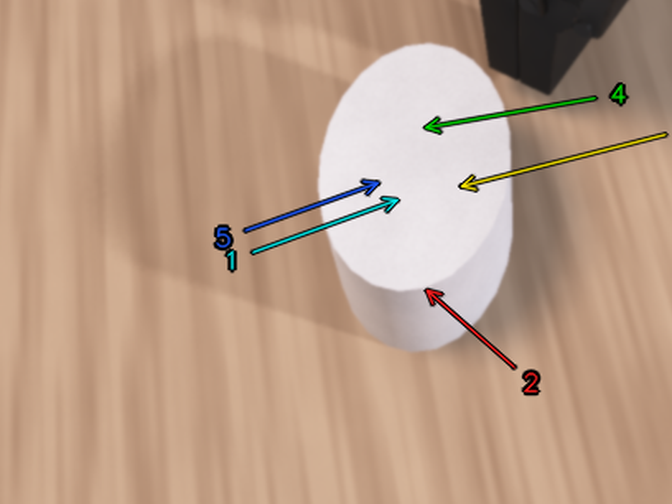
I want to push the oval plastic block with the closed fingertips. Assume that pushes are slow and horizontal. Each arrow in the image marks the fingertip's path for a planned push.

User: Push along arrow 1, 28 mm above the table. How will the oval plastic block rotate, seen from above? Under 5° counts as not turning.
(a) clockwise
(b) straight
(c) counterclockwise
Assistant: c
